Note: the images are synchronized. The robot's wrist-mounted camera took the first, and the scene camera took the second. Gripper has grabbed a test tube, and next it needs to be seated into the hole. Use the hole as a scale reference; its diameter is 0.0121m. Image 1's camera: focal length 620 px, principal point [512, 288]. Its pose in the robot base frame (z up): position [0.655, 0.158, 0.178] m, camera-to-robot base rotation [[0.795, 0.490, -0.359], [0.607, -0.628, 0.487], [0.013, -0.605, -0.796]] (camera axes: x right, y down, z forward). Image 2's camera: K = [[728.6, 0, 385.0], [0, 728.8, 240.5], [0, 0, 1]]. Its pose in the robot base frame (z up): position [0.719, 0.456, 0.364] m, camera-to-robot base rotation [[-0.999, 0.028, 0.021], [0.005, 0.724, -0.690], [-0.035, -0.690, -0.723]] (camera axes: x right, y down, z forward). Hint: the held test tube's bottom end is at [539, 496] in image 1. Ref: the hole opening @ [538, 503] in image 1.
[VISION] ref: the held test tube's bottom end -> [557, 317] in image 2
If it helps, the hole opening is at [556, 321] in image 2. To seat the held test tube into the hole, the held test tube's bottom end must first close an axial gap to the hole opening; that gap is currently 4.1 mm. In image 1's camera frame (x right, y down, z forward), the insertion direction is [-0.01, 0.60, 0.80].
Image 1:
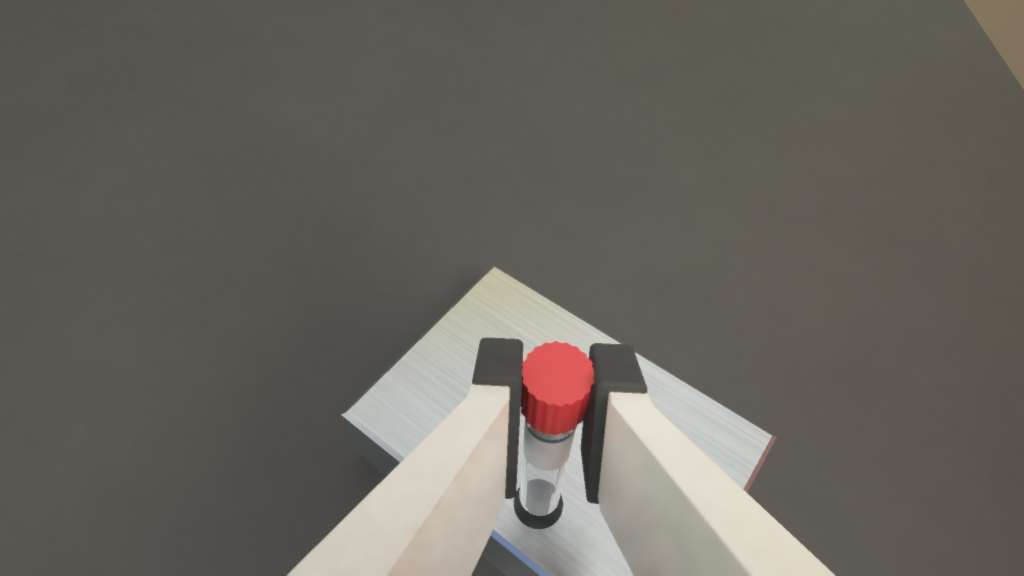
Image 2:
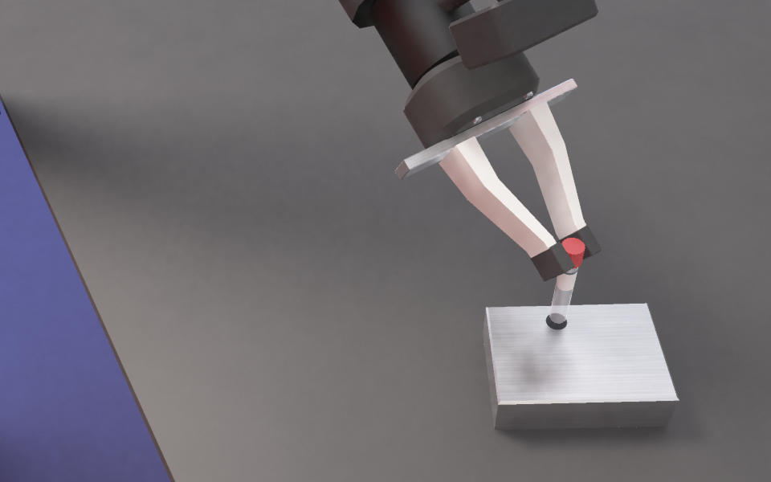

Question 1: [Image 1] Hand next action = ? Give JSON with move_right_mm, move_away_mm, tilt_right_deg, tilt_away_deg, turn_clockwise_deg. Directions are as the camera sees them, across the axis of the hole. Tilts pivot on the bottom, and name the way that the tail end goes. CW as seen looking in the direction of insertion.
{"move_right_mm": 0.0, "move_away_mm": -0.2, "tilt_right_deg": 0, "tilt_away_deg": 0, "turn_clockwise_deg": 0}
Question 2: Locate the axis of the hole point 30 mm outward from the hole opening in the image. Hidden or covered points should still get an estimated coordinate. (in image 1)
[545, 455]
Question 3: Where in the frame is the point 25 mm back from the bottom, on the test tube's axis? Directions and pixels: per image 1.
[545, 455]
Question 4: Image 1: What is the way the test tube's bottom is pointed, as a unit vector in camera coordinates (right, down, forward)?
[-0.02, 0.60, 0.80]
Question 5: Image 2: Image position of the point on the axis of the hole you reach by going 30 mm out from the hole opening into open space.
[563, 287]
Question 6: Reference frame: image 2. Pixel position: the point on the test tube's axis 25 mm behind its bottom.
[563, 289]
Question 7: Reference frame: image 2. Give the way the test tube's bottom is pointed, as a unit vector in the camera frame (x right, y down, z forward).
[0.04, 0.69, 0.72]
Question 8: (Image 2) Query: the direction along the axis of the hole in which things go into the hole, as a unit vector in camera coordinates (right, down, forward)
[0.03, 0.69, 0.72]
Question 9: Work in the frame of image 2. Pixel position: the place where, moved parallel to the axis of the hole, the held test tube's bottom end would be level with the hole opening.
[556, 321]
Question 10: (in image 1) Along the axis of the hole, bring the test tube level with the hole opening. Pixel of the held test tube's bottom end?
[538, 502]
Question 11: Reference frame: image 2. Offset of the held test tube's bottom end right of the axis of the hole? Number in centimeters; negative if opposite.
0.02
